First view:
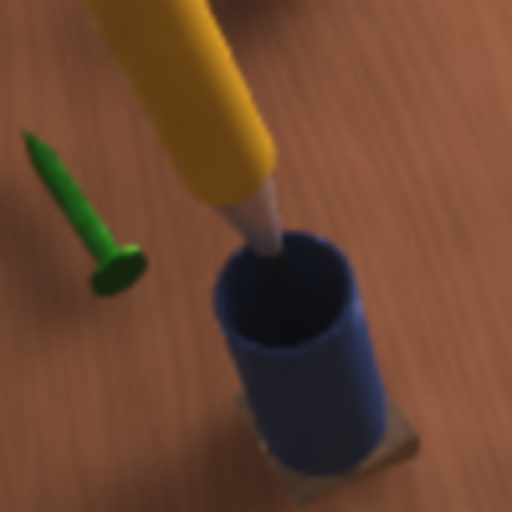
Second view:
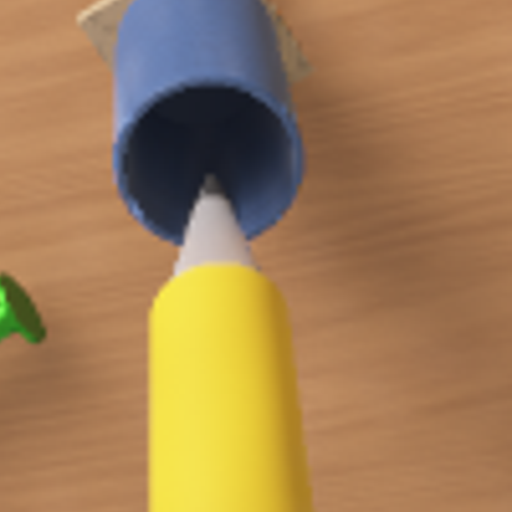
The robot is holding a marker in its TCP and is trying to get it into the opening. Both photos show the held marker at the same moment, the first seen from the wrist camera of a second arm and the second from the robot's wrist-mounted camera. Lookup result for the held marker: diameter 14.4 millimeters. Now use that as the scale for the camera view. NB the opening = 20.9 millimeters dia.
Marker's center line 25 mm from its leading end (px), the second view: [218, 292]
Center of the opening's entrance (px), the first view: [283, 290]
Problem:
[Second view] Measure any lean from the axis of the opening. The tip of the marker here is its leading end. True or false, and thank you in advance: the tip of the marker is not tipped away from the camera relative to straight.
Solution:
True
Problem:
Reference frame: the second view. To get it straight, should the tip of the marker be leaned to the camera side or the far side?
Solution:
Lean it 6.1° to the far side.
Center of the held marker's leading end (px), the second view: [210, 180]
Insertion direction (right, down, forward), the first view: [0.23, 0.57, 0.79]
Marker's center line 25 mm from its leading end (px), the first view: [237, 184]
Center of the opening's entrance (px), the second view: [208, 164]
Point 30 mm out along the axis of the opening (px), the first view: [252, 190]
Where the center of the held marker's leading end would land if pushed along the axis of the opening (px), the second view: [208, 159]
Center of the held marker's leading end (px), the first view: [281, 270]
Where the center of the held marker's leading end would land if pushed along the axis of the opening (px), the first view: [287, 290]
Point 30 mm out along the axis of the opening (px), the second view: [219, 270]
